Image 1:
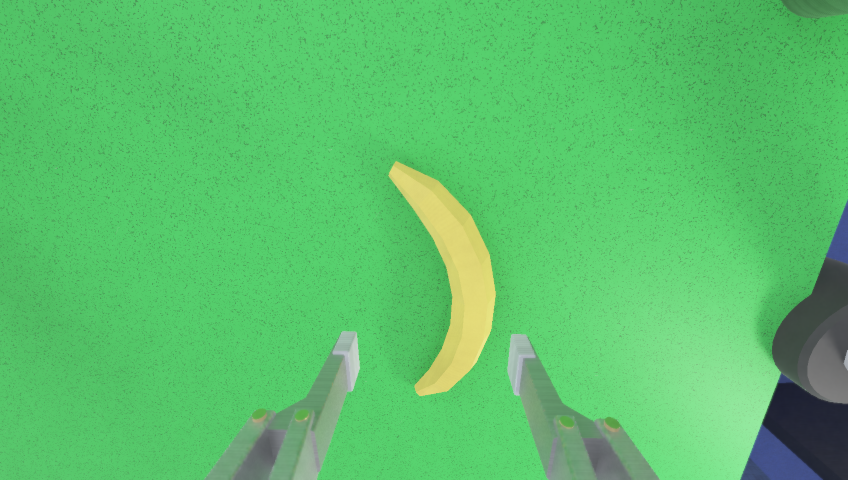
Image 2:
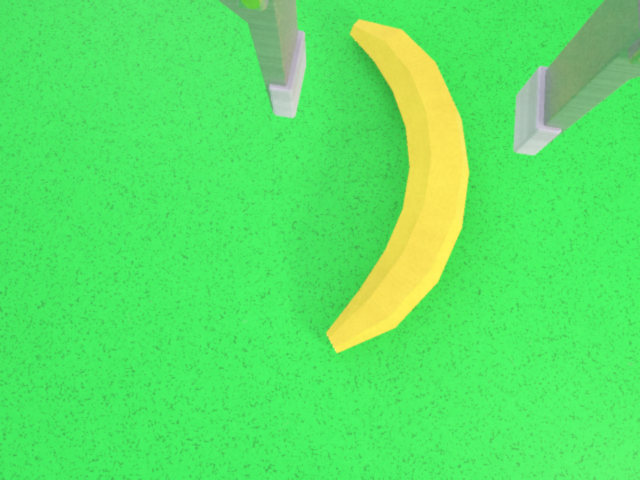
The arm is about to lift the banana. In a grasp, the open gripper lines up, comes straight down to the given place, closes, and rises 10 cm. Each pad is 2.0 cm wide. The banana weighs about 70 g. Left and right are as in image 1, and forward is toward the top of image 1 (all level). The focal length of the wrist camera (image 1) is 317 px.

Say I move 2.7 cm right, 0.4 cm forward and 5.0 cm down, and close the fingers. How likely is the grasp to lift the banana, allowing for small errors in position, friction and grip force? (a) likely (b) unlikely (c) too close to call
c

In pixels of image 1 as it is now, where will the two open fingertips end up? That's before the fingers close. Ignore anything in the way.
(417, 295) and (535, 296)
